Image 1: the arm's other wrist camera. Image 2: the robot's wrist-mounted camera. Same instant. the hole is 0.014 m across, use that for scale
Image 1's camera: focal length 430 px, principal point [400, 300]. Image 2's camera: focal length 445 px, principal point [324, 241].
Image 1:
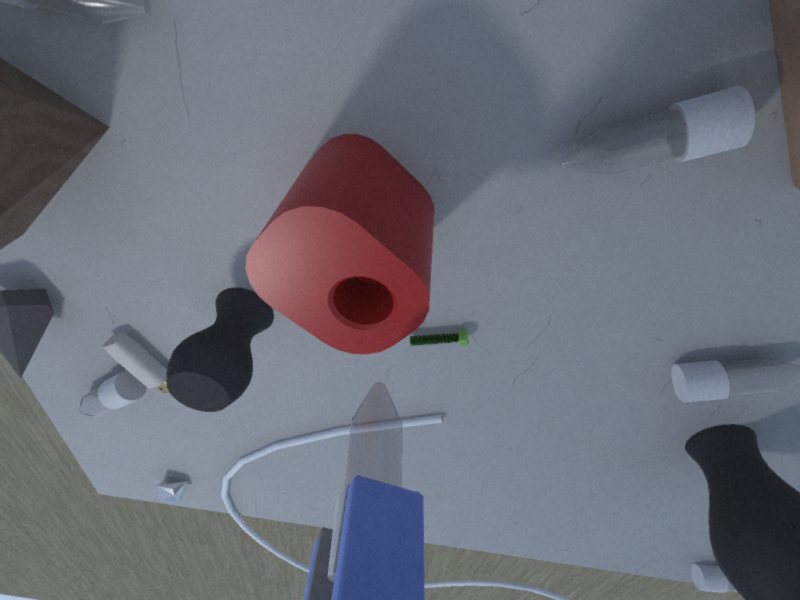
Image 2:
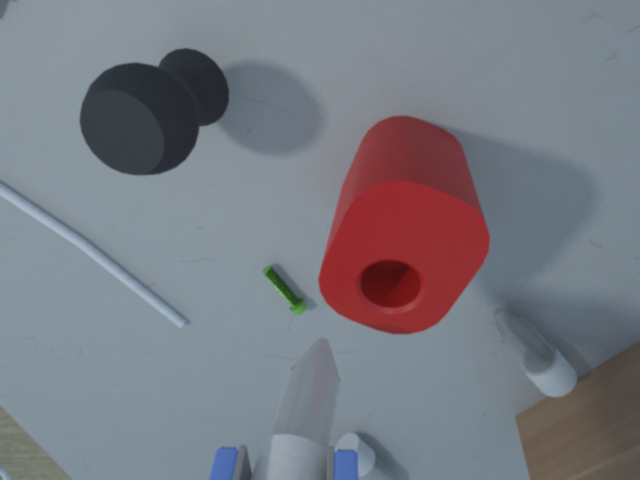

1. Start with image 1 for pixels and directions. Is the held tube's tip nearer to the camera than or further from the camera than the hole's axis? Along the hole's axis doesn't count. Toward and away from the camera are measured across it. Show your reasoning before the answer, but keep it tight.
Image 1: leading end at [379, 385], hole at [362, 304]
Image 2: leading end at [323, 341], hole at [390, 287]
Let g be the gap along the axis, d the offset away from image 1's camera, and s the offset to the right in image 1
s ≈ 7.3 mm
In image 1 it looks 17.7 mm out along the axis: 0.65 g + 0.76 d - 0.04 s = 17.7
In image 2 it looks -14.9 mm across the axis (right is positive): -0.98 d + 0.19 s = -14.9
Solving: g = 8.2 mm, d = 16.6 mm
Answer: further
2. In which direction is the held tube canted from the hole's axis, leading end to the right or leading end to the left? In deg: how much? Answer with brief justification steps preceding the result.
Leading end at [379, 385]
20 mm back along its center line: [374, 467]
If it were straight, that would be at [366, 463]
The difference has a component of 8.4 px to the right
At about 4.96 px/mm, that's 8.4 / 4.96 = 1.7 mm
Its back end leans asin(1.7 / 20) = 5° that way, so its leading end points to the left
Answer: 5° left
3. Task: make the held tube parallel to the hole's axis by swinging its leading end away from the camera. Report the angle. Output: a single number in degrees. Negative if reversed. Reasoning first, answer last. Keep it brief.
Leading end at [379, 385]
20 mm back along its center line: [374, 467]
If it were straight, that would be at [366, 463]
The difference has a component of 3.3 px further from the camera
At about 2.63 px/mm, that's 3.3 / 2.63 = 1.3 mm
Its back end leans asin(1.3 / 20) = 4° that way, so its leading end points nearer to the camera
Answer: 4
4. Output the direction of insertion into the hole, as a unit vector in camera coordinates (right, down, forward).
[0.09, -0.63, 0.78]
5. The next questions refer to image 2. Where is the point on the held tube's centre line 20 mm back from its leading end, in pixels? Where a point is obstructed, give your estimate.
[304, 421]
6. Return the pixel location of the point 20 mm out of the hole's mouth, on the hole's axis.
[387, 352]
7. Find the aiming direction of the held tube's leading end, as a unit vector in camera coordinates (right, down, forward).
[0.19, -0.61, 0.77]
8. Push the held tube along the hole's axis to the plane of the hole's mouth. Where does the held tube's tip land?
[328, 317]
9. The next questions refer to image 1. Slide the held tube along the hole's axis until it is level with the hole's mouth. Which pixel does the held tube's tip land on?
[383, 359]
